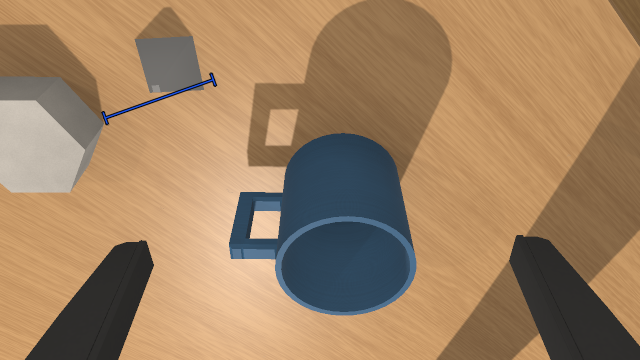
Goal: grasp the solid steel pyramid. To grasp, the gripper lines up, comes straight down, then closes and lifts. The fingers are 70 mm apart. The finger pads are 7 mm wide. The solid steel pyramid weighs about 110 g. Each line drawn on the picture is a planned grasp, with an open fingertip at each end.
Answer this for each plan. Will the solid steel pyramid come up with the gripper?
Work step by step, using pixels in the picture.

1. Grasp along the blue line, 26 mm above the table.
Open fingertips: [105, 118] and [213, 79]
Way in: clear.
The fingers overlap it by 2 mm from their tips.
They only catch its edge, so the first finger pushes it aside.
Answer: No
